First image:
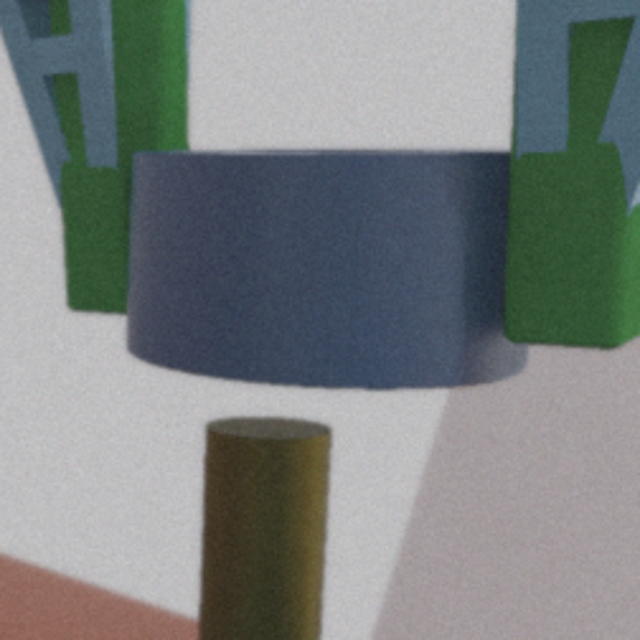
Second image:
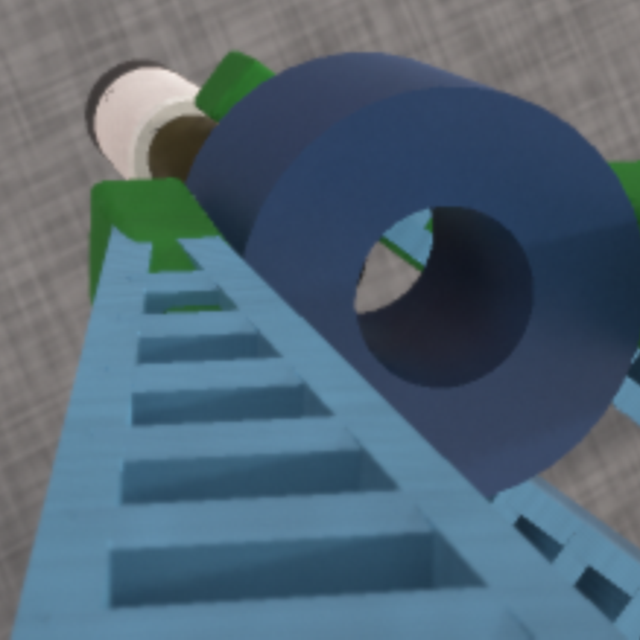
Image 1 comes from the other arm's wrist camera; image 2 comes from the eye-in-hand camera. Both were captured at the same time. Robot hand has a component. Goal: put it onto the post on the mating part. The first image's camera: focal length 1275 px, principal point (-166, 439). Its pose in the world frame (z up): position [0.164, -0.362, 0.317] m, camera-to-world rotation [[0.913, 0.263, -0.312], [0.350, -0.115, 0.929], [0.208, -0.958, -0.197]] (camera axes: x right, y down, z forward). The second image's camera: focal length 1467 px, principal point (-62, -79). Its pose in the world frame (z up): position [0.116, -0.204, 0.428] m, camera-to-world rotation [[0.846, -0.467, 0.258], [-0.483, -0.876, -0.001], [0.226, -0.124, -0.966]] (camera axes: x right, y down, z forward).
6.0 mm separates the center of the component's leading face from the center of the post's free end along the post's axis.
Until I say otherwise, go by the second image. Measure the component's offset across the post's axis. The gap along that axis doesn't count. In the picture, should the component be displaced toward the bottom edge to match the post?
Yes

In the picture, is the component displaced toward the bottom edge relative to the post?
No

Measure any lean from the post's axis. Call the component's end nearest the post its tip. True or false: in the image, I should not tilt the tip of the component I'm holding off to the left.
True

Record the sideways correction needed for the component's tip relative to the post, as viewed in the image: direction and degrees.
Right, 2°

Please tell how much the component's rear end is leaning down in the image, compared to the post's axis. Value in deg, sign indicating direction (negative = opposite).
+1
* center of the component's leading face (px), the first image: (316, 354)
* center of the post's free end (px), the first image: (268, 426)
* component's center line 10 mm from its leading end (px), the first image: (325, 237)
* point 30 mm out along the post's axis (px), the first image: (284, 64)
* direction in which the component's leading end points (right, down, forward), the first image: [0.01, 0.97, 0.23]
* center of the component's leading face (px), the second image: (355, 234)
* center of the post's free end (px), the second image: (309, 259)
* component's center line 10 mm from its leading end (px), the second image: (404, 269)
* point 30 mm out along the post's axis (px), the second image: (450, 378)
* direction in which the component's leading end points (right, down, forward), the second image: [-0.11, -0.06, 0.99]
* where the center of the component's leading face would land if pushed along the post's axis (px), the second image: (331, 217)
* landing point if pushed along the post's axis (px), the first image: (312, 423)
